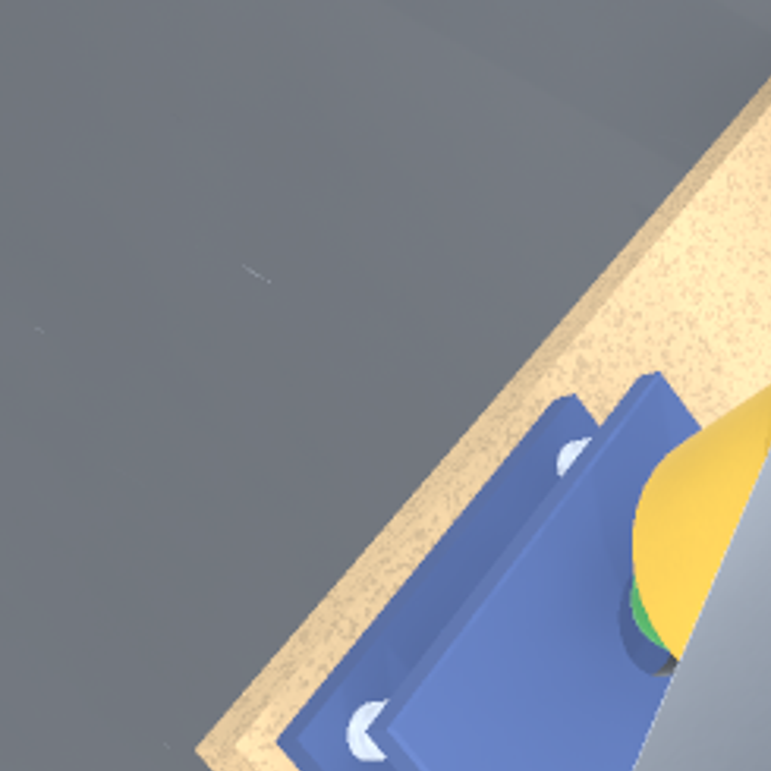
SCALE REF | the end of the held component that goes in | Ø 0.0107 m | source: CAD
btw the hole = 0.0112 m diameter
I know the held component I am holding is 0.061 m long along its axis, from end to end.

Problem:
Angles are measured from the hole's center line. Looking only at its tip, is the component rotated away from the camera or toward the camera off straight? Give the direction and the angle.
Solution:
Away from the camera, 10°

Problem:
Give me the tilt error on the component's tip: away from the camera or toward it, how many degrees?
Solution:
Away from the camera, 10°

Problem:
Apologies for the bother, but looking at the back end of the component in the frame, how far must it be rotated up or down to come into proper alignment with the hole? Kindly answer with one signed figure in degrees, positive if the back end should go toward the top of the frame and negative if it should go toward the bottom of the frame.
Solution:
-11°

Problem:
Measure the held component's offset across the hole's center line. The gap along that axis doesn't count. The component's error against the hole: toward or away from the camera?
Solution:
Toward

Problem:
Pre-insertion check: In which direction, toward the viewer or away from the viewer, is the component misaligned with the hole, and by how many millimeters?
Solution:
Toward the viewer, 1.0 mm

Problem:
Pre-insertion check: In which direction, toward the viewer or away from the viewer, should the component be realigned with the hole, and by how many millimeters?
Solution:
Away from the viewer, 1.0 mm

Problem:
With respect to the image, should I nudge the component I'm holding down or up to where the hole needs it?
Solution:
down

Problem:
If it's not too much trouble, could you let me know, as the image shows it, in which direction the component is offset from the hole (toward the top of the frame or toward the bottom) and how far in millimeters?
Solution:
Toward the top of the frame, 1.2 mm

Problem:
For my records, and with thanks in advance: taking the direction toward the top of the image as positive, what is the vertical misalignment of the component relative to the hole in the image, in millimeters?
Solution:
+1.2 mm
